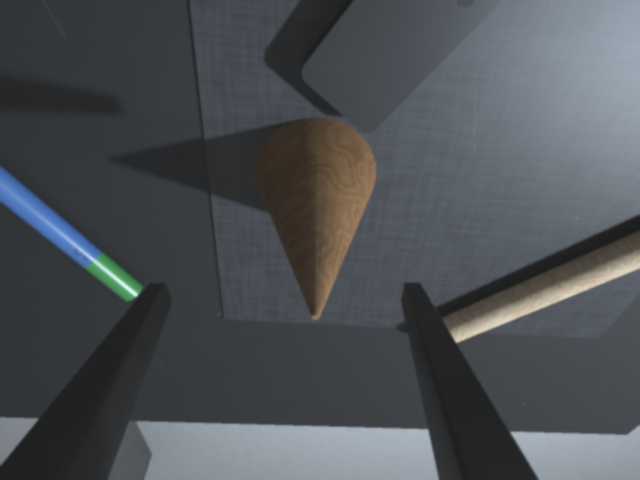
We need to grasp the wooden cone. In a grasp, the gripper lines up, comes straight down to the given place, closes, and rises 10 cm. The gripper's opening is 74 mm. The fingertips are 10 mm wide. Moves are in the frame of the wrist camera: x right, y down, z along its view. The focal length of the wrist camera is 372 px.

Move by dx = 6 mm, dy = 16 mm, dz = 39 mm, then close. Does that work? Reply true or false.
false

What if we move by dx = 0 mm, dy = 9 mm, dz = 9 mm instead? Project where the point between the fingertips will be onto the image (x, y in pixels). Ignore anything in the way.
[288, 315]
